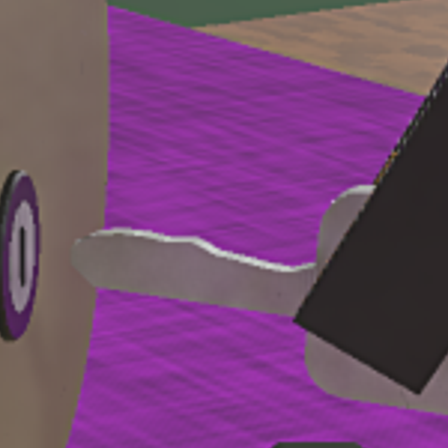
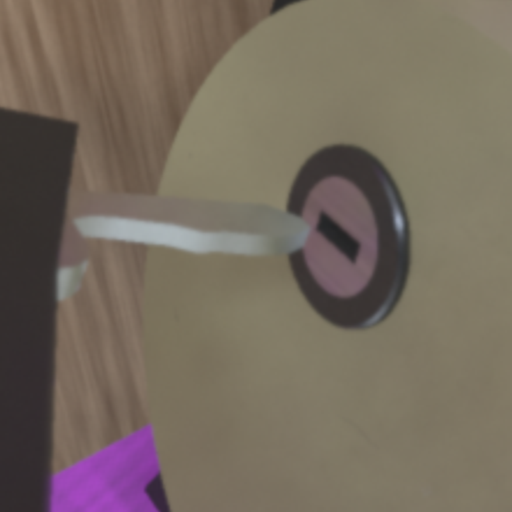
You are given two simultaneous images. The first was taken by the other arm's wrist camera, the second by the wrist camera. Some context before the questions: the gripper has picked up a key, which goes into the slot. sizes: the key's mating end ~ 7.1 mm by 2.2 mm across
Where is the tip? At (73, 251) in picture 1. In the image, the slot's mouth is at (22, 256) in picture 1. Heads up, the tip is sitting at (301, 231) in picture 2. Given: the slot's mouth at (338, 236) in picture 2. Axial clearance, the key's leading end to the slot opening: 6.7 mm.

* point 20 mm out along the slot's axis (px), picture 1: (188, 263)
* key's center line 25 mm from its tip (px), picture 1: (282, 281)
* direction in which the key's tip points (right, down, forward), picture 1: [-0.92, -0.19, 0.33]
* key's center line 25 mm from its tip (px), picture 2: (90, 218)
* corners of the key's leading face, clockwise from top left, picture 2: (300, 217), (310, 227), (303, 246), (293, 235)
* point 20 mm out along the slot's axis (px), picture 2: (184, 249)
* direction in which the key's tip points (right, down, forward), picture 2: [0.88, 0.12, 0.47]
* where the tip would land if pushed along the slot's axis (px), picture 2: (350, 227)
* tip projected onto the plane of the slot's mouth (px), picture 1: (18, 249)
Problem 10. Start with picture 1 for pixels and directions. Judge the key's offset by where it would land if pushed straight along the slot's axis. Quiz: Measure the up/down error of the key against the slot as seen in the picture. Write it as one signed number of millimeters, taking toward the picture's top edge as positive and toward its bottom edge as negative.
+1 mm
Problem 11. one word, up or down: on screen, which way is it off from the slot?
up
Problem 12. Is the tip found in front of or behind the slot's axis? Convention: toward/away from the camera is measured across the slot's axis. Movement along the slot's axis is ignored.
in front
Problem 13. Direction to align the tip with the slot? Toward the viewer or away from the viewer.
away
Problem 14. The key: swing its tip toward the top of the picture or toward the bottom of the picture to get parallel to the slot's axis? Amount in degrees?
down, 6°
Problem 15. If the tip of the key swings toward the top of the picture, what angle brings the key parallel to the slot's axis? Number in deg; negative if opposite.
-6
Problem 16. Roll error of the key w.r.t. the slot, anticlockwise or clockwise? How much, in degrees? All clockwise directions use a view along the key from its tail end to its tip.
0°
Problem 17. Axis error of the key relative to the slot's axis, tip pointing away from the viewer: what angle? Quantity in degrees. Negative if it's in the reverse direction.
4
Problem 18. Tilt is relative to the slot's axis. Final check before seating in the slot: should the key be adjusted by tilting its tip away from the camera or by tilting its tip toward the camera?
It should be adjusted by tilting its tip 4° toward the camera.
